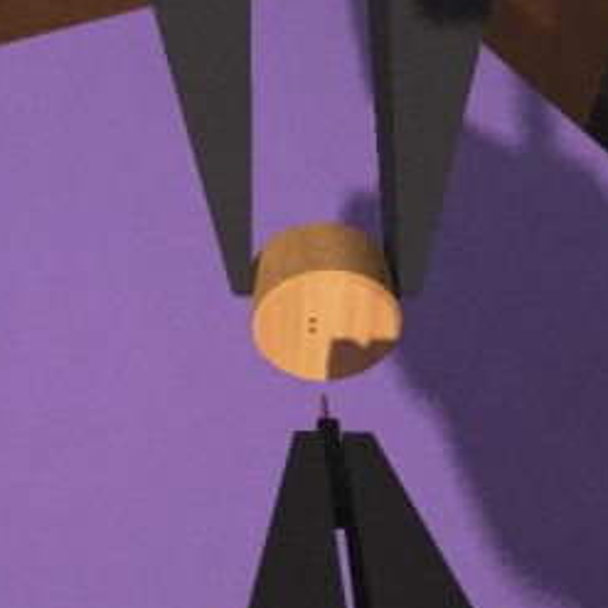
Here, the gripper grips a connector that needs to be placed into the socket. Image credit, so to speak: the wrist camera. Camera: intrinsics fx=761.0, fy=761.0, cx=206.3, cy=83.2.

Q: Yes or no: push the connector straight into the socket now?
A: Yes. It's lined up and straight, so push it straight in.
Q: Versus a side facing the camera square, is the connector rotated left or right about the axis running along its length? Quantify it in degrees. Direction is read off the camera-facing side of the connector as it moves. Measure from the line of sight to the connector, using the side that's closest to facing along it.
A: Hard to tell from this view: somewhere between 28.0° left and 15.0° right. I'd look again from closer, or from another side.
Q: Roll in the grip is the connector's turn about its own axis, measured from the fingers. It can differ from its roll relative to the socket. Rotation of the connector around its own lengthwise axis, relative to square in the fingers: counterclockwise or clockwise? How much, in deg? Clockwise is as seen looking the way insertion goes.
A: Unclear from this view: probably between 36.0° clockwise and 7.0° counterclockwise. I'd look again from closer, or from another side.
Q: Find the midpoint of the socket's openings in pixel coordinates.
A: (313, 325)
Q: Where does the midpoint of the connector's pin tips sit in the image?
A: (322, 401)
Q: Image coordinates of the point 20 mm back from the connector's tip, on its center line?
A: (336, 509)
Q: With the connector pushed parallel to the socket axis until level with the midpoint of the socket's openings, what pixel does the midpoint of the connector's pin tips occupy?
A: (313, 325)
